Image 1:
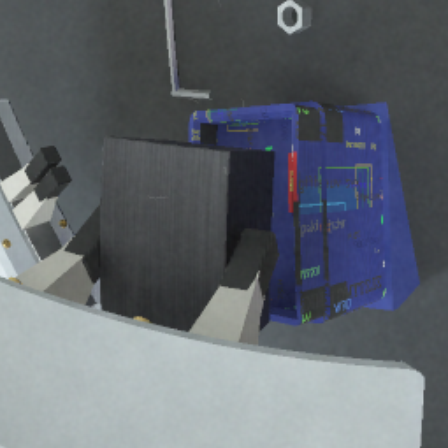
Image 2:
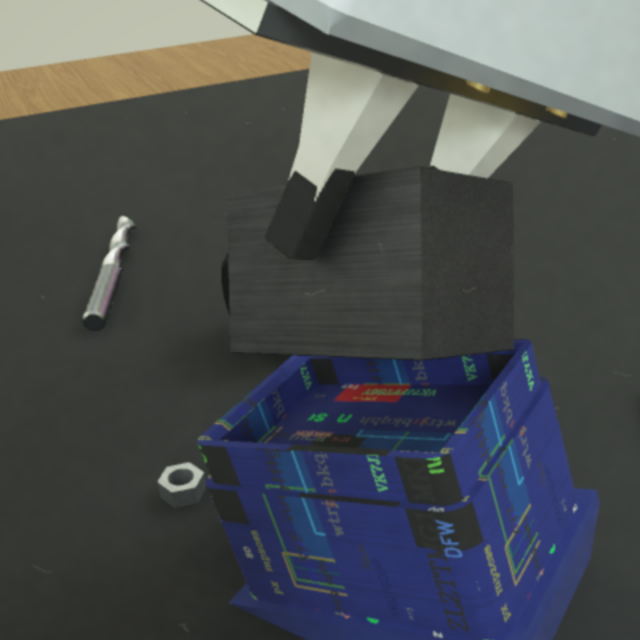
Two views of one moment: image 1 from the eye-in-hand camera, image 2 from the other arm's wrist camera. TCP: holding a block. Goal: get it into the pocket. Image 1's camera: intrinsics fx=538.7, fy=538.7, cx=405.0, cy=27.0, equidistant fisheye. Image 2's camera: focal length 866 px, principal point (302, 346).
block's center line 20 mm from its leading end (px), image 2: (368, 269)
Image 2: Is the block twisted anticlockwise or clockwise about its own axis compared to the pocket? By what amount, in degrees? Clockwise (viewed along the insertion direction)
5° clockwise
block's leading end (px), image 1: (215, 231)
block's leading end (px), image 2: (369, 351)
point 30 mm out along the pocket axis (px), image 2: (326, 283)
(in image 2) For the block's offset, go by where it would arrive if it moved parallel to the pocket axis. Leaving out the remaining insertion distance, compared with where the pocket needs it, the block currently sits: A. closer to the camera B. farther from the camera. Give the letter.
A
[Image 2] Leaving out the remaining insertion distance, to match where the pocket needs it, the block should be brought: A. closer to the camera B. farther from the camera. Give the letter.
B
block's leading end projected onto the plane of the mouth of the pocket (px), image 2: (381, 391)
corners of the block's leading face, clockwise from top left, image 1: (168, 140), (275, 150), (269, 321), (164, 302)
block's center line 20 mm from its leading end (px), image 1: (189, 240)
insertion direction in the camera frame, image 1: [0.47, 0.22, 0.86]
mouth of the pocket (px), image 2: (361, 391)
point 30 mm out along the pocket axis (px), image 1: (170, 215)
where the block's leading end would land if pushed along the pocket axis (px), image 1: (239, 229)
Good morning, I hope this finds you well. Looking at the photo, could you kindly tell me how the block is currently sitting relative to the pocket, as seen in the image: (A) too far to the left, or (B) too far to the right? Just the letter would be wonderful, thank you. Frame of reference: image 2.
B
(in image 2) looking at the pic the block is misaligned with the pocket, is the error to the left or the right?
to the right
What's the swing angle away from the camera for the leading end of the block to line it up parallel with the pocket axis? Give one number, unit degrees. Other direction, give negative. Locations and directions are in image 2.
18
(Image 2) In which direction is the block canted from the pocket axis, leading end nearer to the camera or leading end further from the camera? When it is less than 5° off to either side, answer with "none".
nearer
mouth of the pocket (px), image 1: (238, 212)
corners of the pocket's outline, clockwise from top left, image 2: (213, 435), (307, 352), (513, 346), (435, 446)
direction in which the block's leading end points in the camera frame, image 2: [0.02, 1.00, 0.06]
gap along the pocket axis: 11.2 mm
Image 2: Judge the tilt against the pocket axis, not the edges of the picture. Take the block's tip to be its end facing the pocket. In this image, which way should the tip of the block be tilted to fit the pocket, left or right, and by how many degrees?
Right, 17 degrees
